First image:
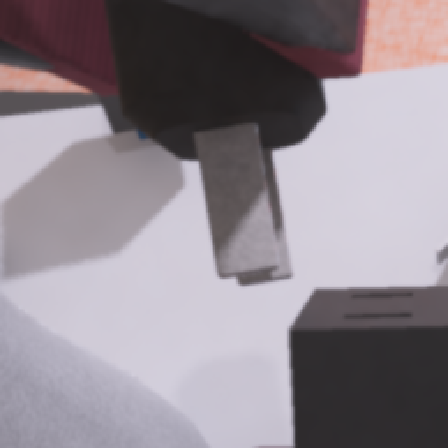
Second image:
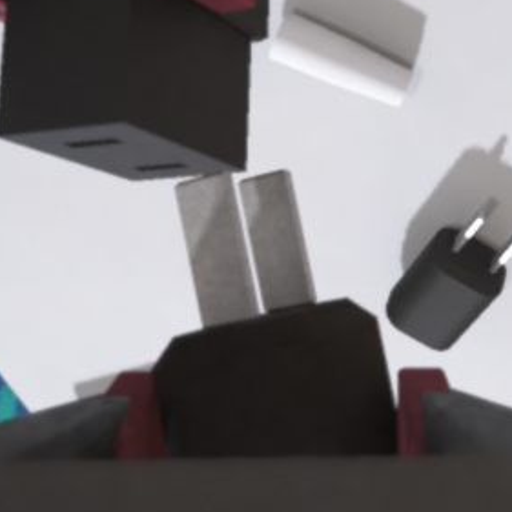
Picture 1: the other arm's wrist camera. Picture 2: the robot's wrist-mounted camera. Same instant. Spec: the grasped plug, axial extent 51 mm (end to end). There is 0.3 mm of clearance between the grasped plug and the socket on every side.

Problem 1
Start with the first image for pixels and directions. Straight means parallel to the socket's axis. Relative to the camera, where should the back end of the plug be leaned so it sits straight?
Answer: Toward the camera
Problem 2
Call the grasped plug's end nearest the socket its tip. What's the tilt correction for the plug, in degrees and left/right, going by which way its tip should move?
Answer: 7° left
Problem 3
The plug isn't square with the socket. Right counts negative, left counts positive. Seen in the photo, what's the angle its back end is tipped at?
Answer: 7°
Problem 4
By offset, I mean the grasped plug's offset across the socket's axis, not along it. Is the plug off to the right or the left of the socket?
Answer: It's off to the left.
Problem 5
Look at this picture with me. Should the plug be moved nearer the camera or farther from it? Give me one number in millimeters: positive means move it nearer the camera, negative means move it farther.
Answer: +2.7 mm
